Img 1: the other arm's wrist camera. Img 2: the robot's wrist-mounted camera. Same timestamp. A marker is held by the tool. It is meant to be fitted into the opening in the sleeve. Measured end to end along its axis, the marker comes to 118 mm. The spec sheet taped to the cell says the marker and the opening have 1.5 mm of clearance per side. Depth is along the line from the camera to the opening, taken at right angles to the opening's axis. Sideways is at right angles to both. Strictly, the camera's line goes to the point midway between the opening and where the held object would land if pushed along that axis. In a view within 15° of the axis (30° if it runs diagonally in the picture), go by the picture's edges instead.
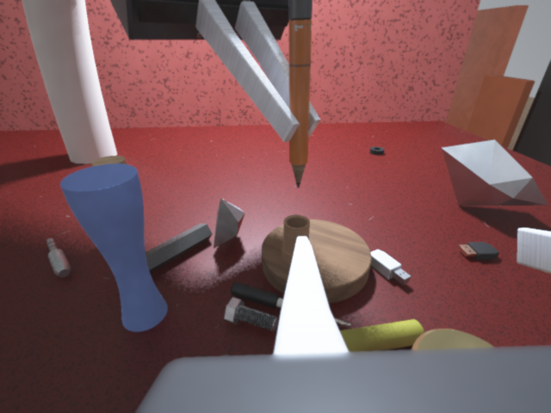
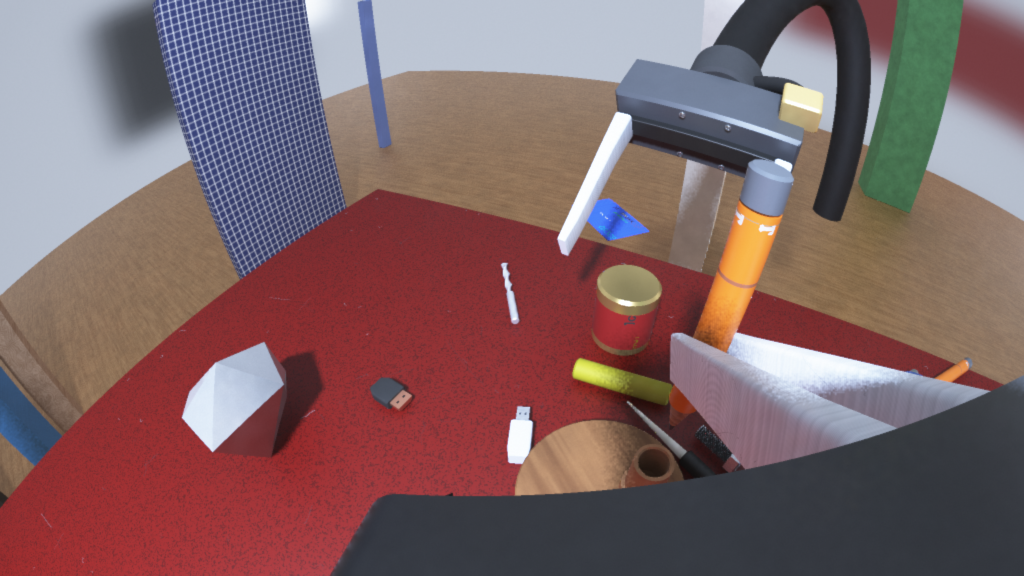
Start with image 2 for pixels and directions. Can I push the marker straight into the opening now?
Yes. It's lined up and straight, so slide it straight in.
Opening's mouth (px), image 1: (296, 221)
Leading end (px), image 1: (298, 187)
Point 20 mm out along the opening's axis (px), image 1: (297, 199)
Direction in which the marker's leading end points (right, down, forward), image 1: [0.03, 0.86, 0.51]
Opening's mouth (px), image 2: (654, 462)
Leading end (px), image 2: (670, 428)
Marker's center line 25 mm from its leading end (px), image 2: (687, 394)
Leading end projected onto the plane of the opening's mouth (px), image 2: (654, 461)
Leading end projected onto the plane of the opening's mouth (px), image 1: (296, 221)
